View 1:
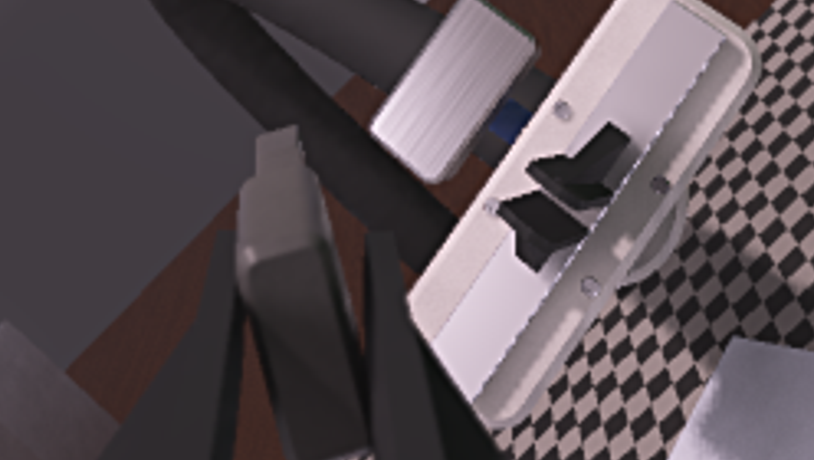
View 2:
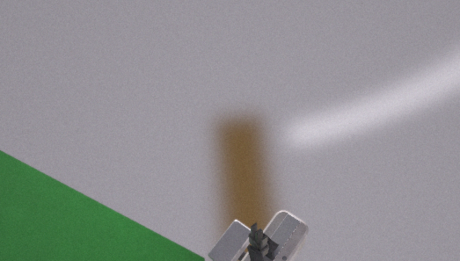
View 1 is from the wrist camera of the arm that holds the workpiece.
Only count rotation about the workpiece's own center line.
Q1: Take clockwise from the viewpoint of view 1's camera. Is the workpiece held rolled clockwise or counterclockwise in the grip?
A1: counterclockwise

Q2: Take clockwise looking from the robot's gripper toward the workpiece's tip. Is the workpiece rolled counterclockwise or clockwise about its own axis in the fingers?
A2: counterclockwise
